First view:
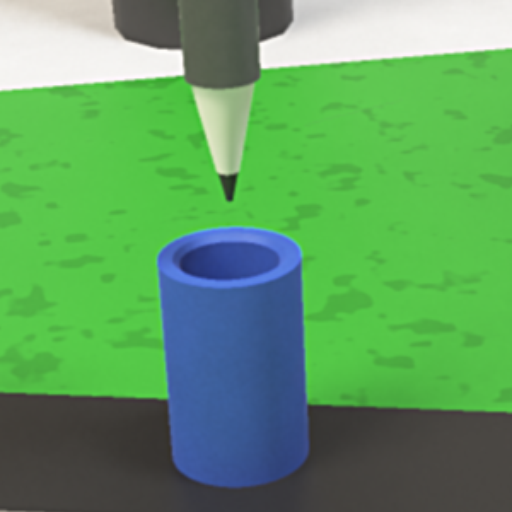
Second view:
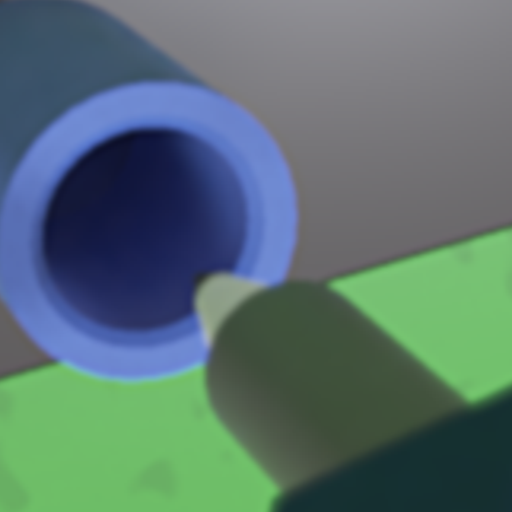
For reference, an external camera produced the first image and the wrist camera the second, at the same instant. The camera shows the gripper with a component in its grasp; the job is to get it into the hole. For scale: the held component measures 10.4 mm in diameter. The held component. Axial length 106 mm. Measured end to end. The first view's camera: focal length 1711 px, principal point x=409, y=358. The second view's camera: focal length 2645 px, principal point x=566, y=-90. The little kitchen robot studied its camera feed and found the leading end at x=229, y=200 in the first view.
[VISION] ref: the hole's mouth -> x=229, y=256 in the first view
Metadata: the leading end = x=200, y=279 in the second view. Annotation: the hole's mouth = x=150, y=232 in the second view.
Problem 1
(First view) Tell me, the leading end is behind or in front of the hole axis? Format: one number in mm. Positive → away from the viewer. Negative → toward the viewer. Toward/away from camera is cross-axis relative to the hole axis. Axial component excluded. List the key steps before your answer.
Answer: The first view: leading end at x=229, y=200, hole at x=229, y=256
The second view: leading end at x=200, y=279, hole at x=150, y=232
Let g be the gap along the axis, d the offset away from the first view's camera, and s the offset to the right in the first view
s ≈ 0.5 mm
In the first view it looks 7.7 mm out along the axis: 0.91 g + 0.41 d = 7.7
In the second view it looks 4.4 mm out along the axis: 0.38 g - 0.87 d + 0.32 s = 4.4
Solving: g = 8.9 mm, d = -1.0 mm
So: -1.0
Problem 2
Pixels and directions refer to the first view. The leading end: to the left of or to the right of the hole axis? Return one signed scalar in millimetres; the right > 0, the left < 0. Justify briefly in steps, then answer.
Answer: Leading end at x=229, y=200, hole at x=229, y=256
Gap along the axis ≈ 9.0 mm
Pushed straight in, it lands at x=233, y=258
Its miss has a component of 3.6 px to the right
Scale that way ≈ 7.07 px/mm
Offset = 3.6 / 7.07 = 0.5 mm
So: 0.5
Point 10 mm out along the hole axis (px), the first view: x=225, y=191
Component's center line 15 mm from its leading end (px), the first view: x=223, y=97
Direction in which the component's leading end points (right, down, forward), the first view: [0.00, 0.88, 0.47]
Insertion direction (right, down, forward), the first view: [0.00, 0.88, 0.47]
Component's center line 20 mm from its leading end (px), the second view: x=300, y=376
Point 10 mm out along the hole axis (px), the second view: x=192, y=274
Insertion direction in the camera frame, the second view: [-0.41, -0.16, 0.90]
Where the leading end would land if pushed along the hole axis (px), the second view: x=162, y=241
